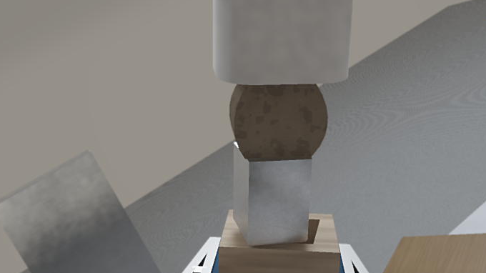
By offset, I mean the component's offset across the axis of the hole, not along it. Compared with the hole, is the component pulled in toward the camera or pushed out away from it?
Pulled in
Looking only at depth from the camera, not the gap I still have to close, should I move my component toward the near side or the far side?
Toward the far side.
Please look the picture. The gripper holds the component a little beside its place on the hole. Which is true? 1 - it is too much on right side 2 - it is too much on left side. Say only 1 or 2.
2
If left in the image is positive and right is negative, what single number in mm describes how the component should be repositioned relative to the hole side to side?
-2 mm
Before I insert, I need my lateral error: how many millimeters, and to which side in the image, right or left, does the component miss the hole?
2 mm, left
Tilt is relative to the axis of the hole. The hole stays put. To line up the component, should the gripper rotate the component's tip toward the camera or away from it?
Rotate the tip 6° toward the camera.
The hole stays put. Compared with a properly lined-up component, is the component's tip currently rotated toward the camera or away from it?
The tip is rotated 6° away from the camera.
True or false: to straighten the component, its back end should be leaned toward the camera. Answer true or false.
false
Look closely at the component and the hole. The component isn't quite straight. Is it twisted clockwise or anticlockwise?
anticlockwise
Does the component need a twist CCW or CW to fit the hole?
It needs a 13° twist CW.
